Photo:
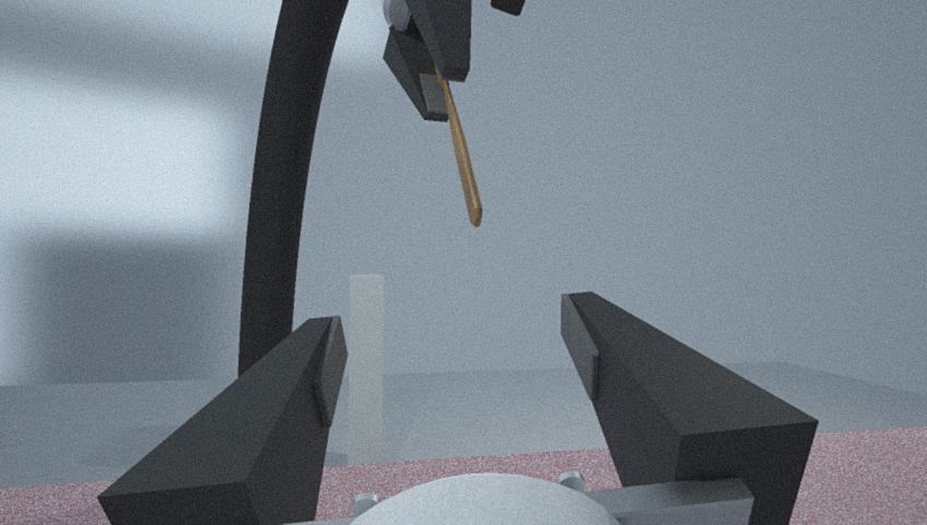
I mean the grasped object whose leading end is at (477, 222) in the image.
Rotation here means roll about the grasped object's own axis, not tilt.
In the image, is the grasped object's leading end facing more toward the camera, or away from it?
Toward
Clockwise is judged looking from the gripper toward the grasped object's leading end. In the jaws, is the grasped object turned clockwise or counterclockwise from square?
Clockwise
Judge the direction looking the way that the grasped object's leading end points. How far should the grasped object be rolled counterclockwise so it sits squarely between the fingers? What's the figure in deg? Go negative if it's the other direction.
+14
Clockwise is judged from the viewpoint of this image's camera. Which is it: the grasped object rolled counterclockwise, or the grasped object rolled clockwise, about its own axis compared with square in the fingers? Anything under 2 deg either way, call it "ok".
Counterclockwise
